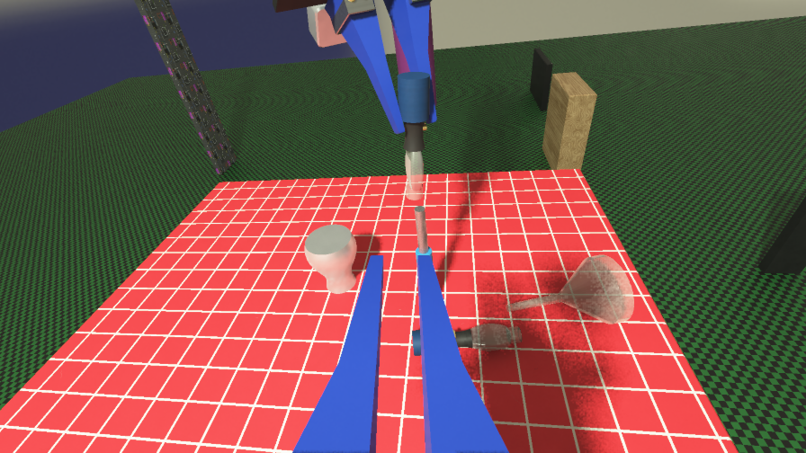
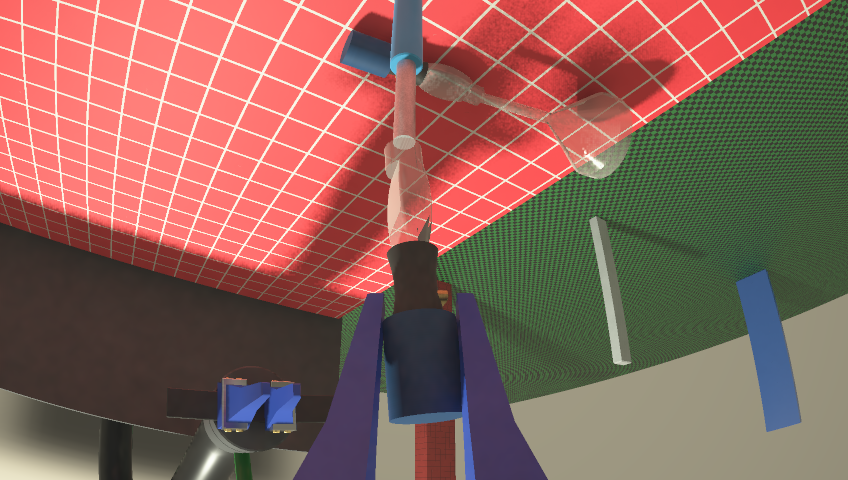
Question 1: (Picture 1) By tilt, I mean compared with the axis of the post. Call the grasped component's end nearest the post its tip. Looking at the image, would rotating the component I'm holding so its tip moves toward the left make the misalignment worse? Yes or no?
Yes
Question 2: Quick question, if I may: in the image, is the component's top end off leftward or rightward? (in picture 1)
It is off 5° rightward.
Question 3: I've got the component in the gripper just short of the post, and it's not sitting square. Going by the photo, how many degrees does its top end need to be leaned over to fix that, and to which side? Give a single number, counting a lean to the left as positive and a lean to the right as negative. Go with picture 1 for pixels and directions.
5°
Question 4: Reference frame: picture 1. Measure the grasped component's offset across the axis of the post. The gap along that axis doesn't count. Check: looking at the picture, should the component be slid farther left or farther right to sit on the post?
Farther right
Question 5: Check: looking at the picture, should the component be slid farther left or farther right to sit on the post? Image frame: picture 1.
Farther right
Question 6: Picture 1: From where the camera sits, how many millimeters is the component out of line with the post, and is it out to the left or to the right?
3.0 mm, to the left
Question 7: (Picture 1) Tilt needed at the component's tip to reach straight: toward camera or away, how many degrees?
Away, 2°
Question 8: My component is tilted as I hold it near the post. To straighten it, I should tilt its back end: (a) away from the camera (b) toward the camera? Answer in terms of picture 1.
b
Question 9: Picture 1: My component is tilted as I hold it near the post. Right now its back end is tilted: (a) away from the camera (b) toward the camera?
a
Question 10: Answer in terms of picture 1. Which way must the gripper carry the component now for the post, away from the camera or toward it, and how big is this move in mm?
Toward the camera, 5.6 mm.
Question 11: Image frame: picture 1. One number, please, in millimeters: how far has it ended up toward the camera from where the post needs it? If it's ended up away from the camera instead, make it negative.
-5.6 mm
